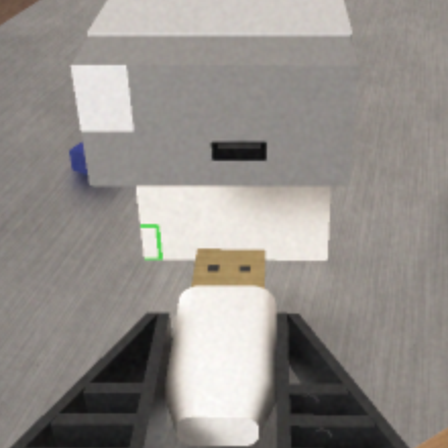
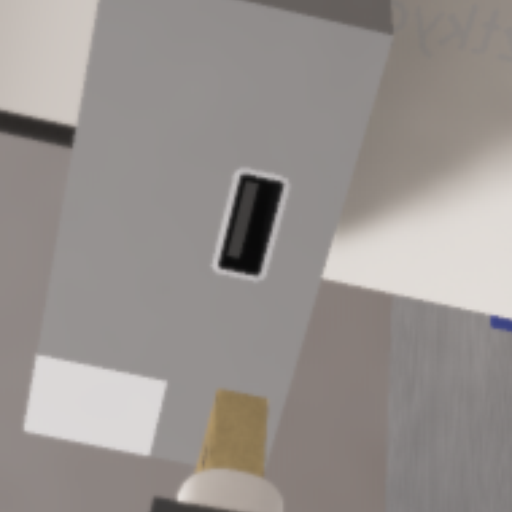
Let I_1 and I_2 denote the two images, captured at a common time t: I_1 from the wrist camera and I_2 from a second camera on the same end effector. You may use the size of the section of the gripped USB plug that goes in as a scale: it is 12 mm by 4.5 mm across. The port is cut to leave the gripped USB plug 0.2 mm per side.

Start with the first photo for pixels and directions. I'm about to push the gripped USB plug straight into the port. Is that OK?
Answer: Yes. It's lined up and straight, so guide it straight in.
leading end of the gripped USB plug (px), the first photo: x=231, y=258
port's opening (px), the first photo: x=239, y=151
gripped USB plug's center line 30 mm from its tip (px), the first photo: x=220, y=390
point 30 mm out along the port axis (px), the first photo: x=232, y=230
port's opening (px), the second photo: x=250, y=225
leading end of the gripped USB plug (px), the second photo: x=228, y=445
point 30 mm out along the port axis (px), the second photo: x=234, y=389
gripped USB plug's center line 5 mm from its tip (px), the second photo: x=225, y=482
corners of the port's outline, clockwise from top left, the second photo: x=240, y=172, x=285, y=181, x=259, y=277, x=217, y=267
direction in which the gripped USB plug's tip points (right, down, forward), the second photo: [0.03, -0.55, 0.84]
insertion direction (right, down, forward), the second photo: [0.03, -0.55, 0.84]
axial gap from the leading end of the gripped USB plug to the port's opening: 38 mm
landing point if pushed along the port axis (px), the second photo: x=249, y=224
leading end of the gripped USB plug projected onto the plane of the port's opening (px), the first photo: x=239, y=150
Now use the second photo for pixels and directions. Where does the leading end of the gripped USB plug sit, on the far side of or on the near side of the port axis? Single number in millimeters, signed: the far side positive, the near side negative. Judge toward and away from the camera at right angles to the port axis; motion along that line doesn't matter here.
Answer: 0
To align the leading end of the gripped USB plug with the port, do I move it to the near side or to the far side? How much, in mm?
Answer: 0 mm
